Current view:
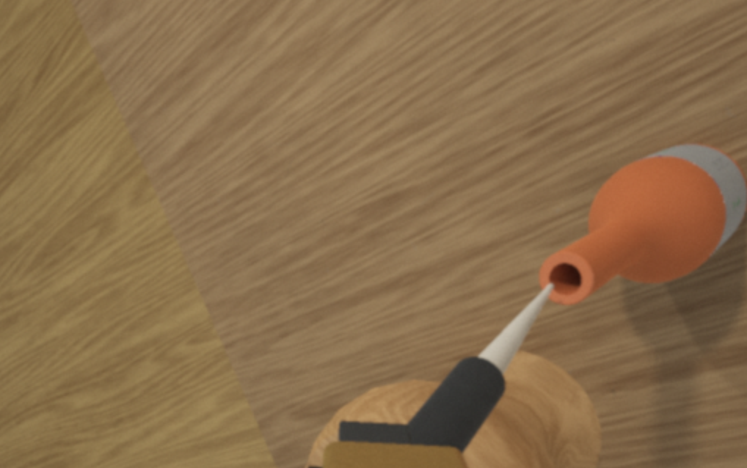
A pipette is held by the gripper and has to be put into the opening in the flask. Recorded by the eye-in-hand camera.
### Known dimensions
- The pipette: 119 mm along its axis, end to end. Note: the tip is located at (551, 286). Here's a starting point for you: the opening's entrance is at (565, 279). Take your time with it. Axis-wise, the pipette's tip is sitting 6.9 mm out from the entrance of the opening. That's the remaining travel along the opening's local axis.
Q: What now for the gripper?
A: Swing the pipette's back end 5° left and 8° up in the image, pivoting on its tip. Move the pipette 1.2 mm right. Then slide it straight in.
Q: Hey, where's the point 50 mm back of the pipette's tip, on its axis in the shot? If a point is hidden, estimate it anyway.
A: (481, 377)
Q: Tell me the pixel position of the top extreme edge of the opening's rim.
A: (567, 263)
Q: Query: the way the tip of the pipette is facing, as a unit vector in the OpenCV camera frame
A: [0.52, -0.46, 0.72]
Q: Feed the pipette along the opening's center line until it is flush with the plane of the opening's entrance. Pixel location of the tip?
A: (560, 280)
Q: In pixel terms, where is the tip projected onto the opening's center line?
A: (555, 285)
